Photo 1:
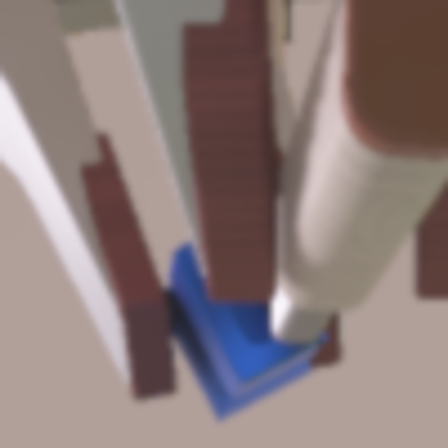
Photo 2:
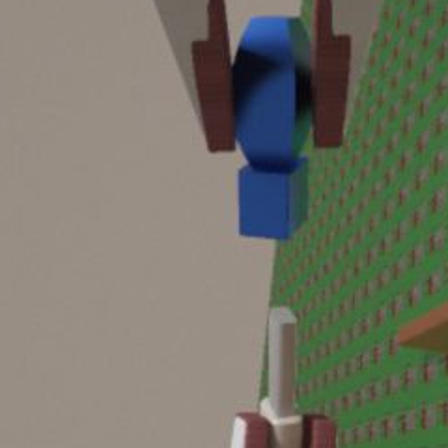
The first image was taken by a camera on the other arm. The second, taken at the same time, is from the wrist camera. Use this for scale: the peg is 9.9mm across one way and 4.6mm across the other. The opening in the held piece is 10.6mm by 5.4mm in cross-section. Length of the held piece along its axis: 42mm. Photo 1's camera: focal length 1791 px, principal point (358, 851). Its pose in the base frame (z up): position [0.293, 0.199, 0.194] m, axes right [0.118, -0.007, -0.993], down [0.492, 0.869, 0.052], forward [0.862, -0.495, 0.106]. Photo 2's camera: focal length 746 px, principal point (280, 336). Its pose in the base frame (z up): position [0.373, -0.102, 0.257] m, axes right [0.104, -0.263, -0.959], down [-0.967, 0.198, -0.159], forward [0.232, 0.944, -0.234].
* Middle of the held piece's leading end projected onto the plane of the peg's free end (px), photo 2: (273, 322)
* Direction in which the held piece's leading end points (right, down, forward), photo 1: [0.14, 0.13, -0.98]

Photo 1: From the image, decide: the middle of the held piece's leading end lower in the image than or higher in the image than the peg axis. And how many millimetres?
Higher, 4.0 mm
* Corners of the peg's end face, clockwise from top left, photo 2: (268, 307), (286, 306), (298, 322), (278, 323)
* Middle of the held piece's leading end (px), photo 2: (274, 227)
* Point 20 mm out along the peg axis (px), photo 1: (280, 329)

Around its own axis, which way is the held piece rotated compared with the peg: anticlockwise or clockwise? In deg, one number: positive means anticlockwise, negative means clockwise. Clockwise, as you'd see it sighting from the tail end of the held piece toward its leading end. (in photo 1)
-31

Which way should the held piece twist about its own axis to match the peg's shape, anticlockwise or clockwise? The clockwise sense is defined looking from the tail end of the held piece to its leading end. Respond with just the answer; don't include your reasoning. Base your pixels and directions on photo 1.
Anticlockwise
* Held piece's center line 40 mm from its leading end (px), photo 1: (225, 348)
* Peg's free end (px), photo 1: (298, 291)
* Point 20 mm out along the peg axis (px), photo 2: (284, 232)

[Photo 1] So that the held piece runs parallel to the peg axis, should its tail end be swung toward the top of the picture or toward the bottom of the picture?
Down

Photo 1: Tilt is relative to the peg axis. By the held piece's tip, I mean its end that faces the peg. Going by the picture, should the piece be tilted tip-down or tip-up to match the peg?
tip-up

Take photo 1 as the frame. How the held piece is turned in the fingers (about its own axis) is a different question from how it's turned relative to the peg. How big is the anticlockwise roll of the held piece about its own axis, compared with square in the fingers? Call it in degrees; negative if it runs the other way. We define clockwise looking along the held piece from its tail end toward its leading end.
-17
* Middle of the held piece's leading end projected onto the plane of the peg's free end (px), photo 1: (265, 249)
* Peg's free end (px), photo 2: (282, 314)
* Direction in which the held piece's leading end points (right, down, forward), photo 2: [-0.01, 0.90, 0.44]
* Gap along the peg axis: 22.5 mm
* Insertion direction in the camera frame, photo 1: [0.13, 0.10, -0.99]
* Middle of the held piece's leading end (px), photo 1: (249, 295)
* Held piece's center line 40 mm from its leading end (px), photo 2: (275, 27)
